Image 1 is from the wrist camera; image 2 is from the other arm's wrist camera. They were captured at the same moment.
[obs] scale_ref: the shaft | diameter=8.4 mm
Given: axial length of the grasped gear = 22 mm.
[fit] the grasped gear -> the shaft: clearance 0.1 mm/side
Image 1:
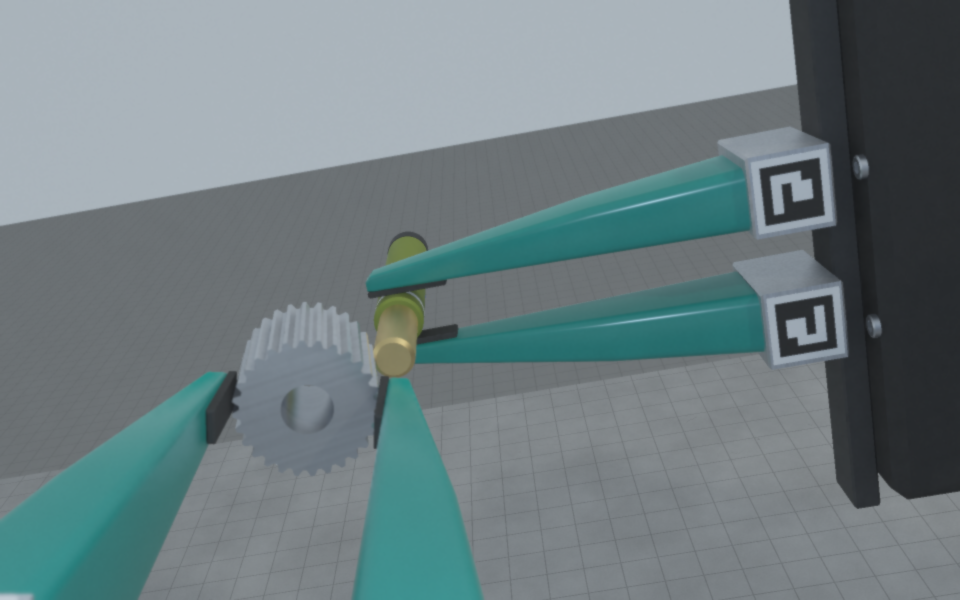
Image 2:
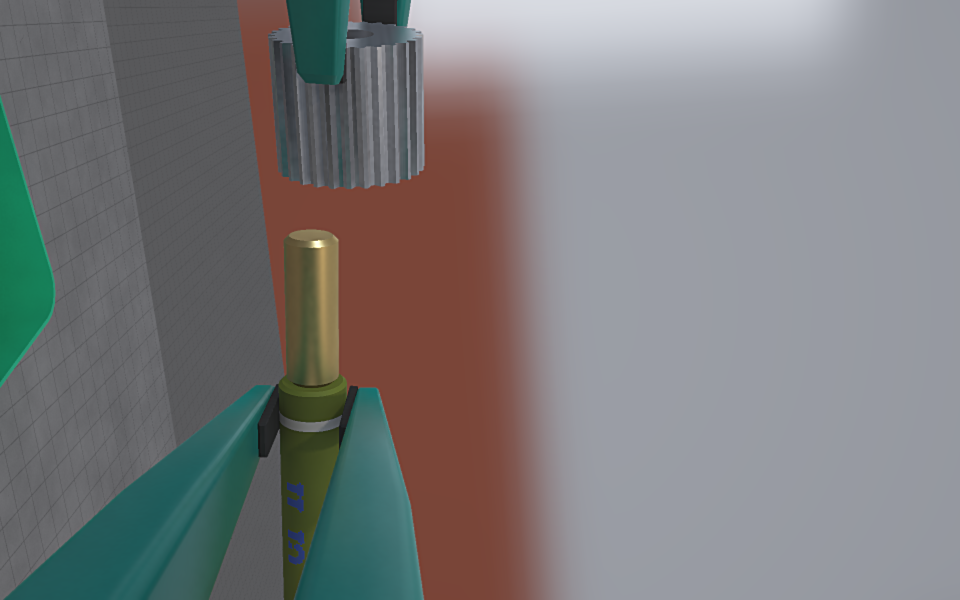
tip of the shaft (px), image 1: x=393, y=359
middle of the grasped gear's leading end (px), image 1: x=309, y=364
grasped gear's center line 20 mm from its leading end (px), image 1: x=307, y=406
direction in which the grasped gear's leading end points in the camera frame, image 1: [-0.15, -0.28, 0.95]
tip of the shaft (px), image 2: x=311, y=235
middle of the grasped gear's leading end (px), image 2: x=351, y=166
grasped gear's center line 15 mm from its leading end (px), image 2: x=347, y=75
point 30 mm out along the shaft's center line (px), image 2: x=308, y=35
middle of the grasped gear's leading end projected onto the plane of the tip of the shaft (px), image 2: x=351, y=213
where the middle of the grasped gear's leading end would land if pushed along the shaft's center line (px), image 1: x=314, y=350
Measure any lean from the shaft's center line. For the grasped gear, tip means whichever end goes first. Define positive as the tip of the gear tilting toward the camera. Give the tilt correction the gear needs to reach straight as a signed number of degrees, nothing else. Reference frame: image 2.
6
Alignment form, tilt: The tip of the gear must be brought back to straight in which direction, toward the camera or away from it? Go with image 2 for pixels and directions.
The tip must be brought back 6° toward the camera.
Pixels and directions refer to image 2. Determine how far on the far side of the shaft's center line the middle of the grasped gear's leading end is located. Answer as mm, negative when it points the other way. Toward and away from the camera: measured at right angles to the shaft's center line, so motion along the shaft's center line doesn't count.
+13.9
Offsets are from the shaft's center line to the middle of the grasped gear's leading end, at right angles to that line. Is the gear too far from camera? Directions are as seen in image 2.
Yes
